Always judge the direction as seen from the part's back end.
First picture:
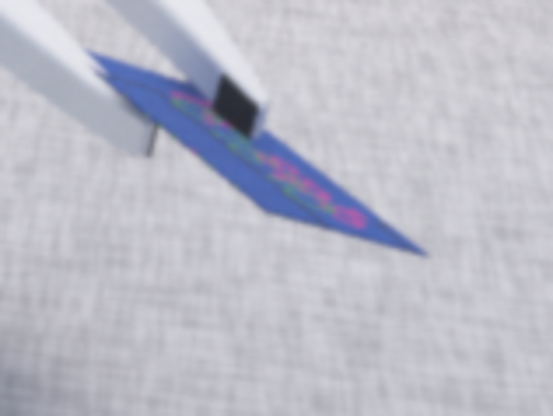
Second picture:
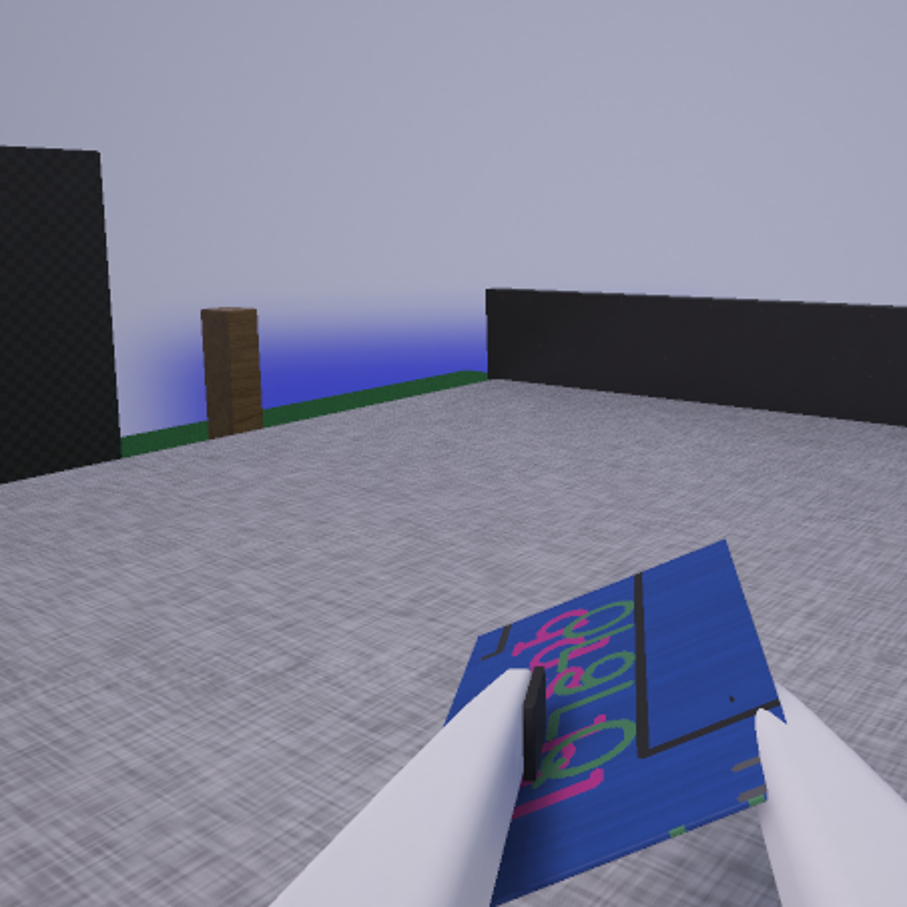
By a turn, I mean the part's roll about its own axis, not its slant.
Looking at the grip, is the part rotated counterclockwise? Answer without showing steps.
Yes
